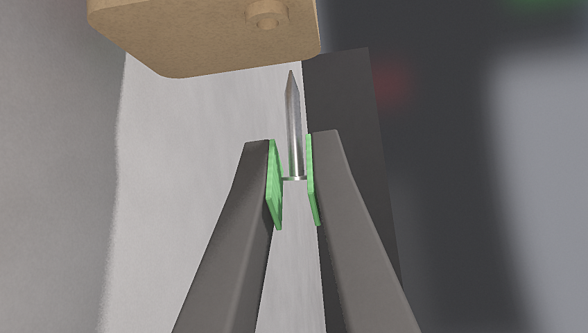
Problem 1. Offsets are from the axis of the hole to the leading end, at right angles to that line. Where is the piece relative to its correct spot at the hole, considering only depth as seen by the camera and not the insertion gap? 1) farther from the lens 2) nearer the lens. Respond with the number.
1
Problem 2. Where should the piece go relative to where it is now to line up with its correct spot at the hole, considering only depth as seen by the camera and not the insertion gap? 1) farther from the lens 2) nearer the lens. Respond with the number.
2
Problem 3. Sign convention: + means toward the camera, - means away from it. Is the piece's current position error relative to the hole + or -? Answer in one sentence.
The error is -.
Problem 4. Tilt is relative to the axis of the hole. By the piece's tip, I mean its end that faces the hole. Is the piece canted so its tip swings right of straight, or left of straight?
Right
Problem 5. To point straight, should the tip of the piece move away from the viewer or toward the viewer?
away
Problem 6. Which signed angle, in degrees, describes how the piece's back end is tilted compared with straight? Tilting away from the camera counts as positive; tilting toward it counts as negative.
+8°
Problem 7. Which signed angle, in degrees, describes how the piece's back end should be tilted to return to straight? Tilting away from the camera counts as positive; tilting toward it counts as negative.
-8°
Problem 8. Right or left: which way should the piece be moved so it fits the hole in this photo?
left
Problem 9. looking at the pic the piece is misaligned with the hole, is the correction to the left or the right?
to the left
